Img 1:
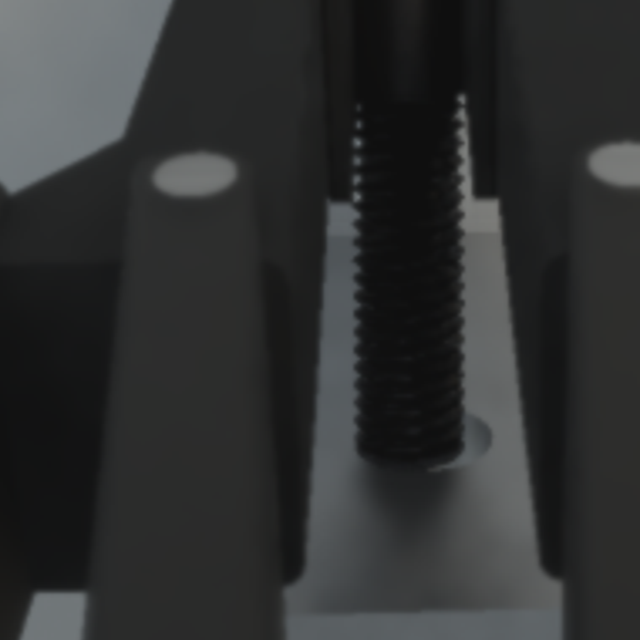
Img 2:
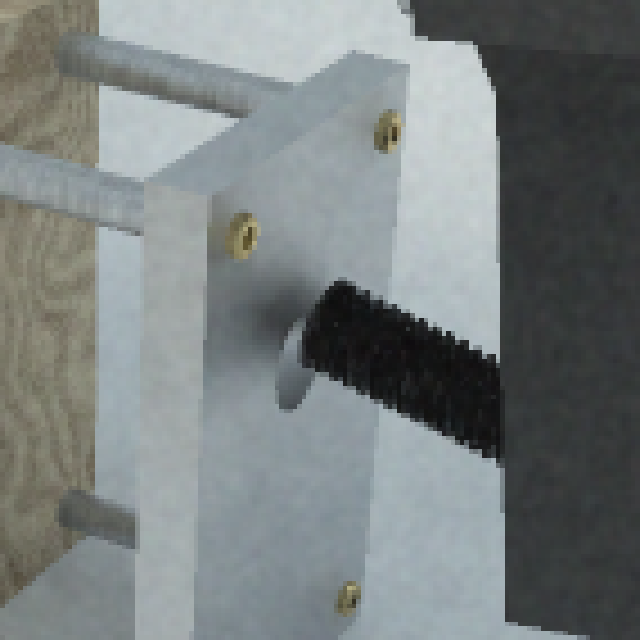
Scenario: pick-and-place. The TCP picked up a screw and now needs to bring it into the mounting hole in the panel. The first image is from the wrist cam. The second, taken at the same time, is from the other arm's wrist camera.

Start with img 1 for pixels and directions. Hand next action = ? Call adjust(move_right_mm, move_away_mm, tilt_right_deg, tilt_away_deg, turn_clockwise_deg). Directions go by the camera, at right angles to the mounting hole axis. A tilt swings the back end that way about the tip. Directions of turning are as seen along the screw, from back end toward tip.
adjust(2.3, 3.9, -1, -12, 0)
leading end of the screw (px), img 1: (409, 450)
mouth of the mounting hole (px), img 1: (435, 437)
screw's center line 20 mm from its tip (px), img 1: (408, 228)
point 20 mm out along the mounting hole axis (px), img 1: (432, 235)
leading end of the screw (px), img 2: (322, 321)
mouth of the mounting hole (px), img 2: (299, 362)
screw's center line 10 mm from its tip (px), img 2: (407, 364)
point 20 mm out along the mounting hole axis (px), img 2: (480, 414)
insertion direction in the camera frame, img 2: [-0.90, -0.29, 0.32]
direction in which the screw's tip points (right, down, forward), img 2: [-0.86, -0.46, 0.22]
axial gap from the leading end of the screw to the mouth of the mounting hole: 1.1 mm
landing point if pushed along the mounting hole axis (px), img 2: (312, 318)
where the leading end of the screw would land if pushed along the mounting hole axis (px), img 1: (409, 461)
